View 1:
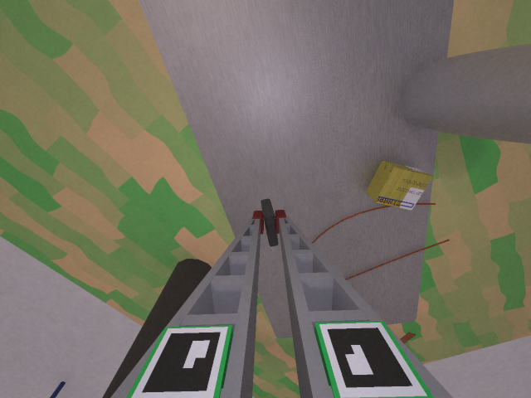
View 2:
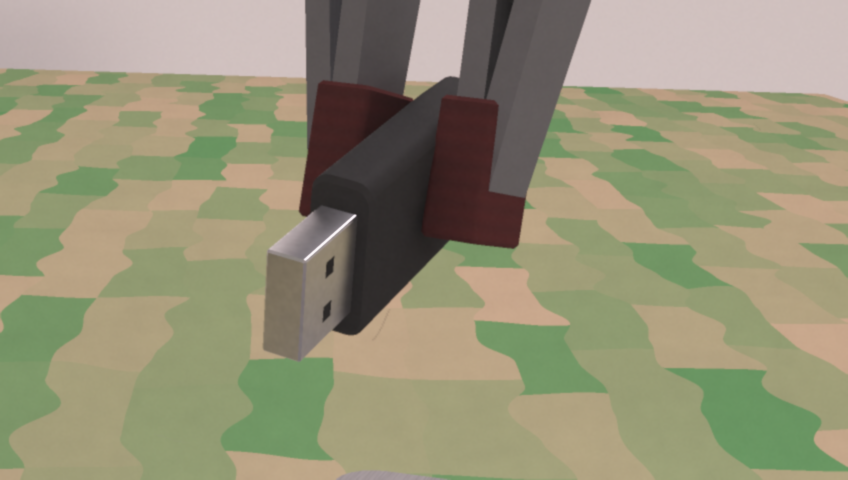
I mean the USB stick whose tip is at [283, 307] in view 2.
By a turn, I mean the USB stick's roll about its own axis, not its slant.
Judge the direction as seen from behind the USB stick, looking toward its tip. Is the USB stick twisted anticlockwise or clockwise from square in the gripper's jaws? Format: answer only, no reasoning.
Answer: Anticlockwise
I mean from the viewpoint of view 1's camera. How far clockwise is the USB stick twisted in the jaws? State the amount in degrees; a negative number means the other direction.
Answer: -9
